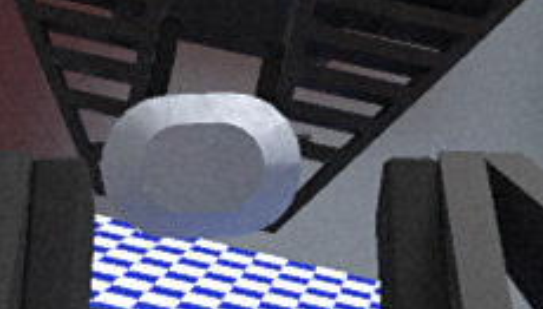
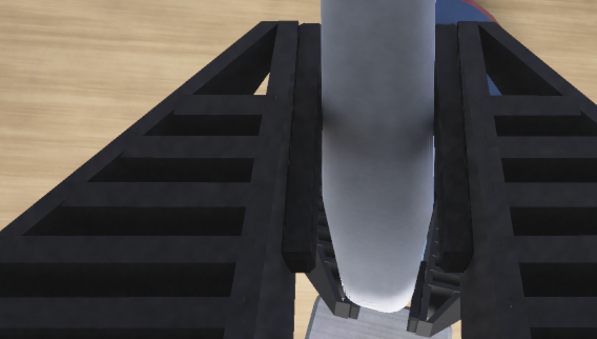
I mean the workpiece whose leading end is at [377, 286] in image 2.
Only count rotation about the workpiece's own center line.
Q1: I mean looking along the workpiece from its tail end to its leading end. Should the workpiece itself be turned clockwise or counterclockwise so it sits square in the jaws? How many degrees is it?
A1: Counterclockwise, 15 degrees
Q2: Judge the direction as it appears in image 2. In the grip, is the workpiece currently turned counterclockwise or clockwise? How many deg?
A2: Clockwise, 15 degrees
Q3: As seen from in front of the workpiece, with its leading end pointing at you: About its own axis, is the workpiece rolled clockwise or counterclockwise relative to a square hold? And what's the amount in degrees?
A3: Counterclockwise, 15 degrees
